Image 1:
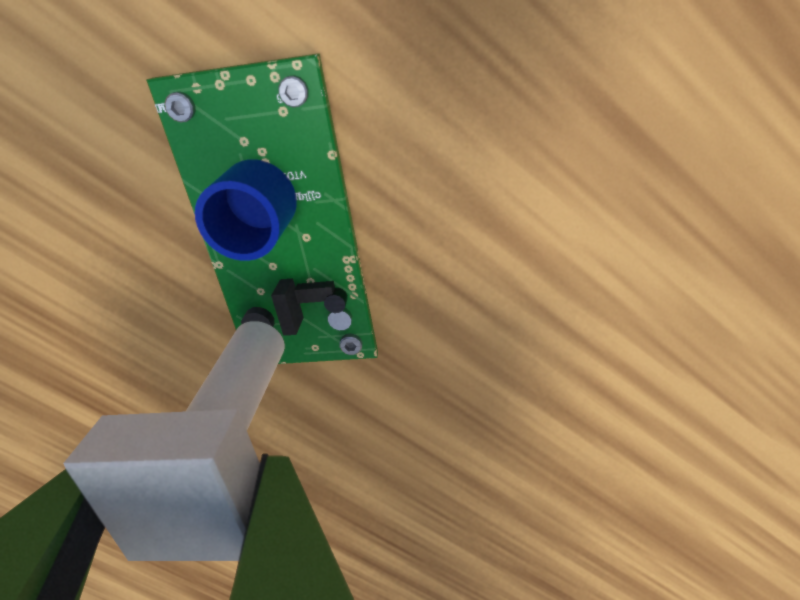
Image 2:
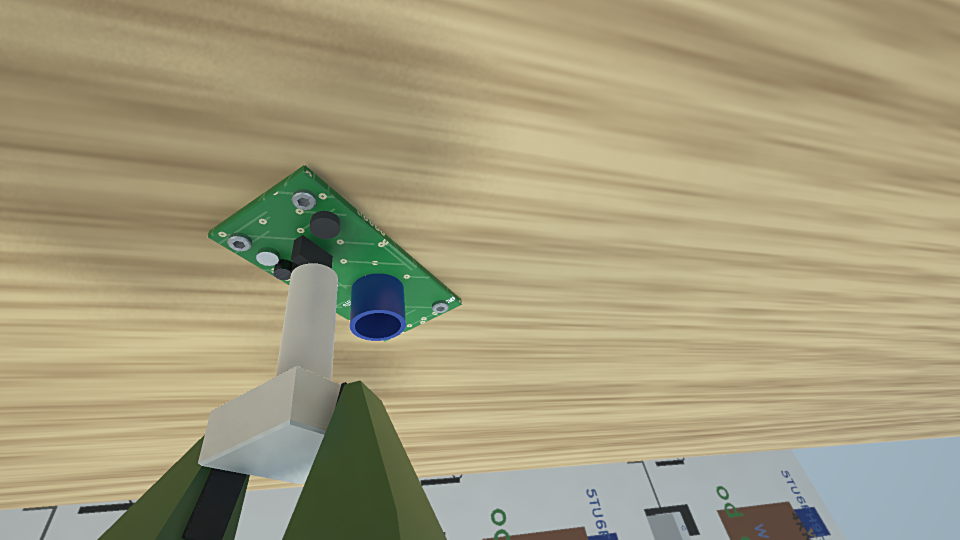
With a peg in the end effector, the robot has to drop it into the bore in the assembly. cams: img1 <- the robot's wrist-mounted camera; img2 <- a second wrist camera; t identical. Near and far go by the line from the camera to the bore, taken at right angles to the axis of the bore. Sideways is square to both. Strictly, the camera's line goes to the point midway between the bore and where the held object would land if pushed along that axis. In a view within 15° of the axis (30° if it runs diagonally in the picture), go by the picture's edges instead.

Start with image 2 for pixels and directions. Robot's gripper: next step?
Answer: Shift the peg 16.9 mm right and 21.5 mm farther from the camera. Then guide it straight in.
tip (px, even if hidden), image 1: [260, 341]
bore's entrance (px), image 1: [237, 222]
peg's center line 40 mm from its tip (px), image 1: [175, 498]
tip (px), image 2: [314, 276]
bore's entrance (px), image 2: [378, 326]
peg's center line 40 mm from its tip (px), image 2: [297, 440]
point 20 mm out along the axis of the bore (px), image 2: [378, 390]
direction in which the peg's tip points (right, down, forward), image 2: [-0.16, -0.74, 0.65]
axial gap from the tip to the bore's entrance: 0.2 mm
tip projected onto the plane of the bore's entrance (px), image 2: [314, 276]
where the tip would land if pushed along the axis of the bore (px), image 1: [260, 340]
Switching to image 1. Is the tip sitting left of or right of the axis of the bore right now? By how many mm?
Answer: right, 16.3 mm
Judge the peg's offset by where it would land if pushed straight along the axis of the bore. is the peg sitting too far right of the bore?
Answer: yes
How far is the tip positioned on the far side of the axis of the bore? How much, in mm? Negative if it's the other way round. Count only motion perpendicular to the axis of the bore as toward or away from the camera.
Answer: 21.9
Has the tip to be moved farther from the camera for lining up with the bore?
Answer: no
